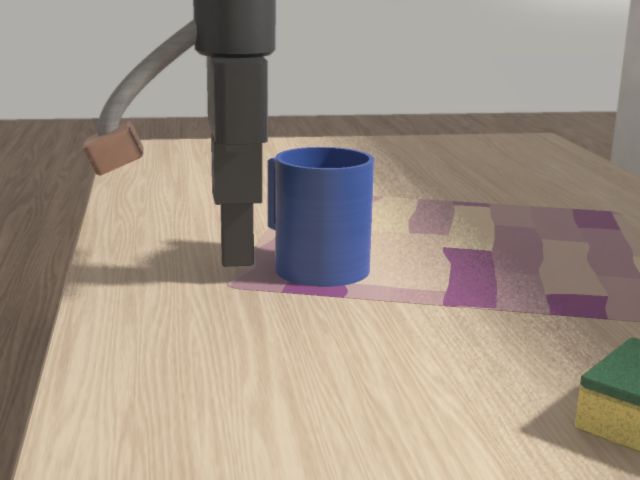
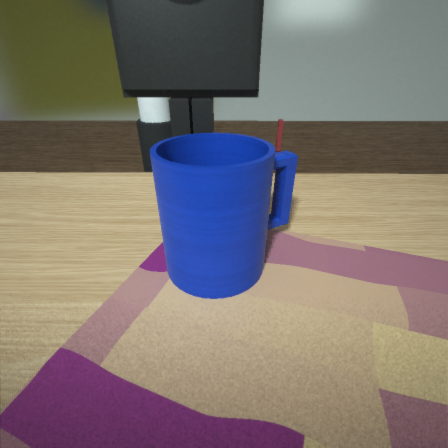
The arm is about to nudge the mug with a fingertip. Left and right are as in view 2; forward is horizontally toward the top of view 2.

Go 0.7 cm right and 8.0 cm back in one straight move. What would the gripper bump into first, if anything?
The mug
